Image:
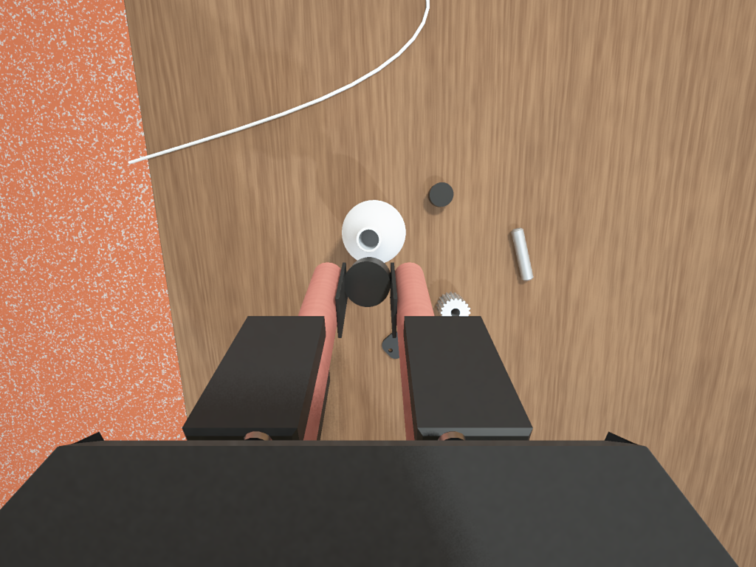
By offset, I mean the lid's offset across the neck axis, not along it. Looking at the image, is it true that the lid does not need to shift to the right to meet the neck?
Yes
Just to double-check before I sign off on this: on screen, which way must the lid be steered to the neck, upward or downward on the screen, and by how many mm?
Upward, 14.5 mm
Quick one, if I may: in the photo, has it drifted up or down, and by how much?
Down, 14.5 mm
